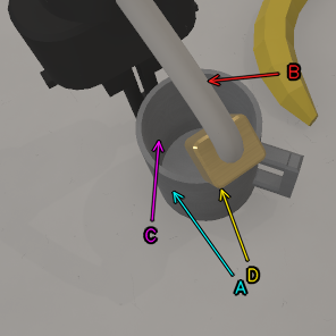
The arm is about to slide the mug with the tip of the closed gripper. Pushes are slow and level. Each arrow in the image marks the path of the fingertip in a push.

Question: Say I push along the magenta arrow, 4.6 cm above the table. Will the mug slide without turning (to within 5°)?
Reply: No
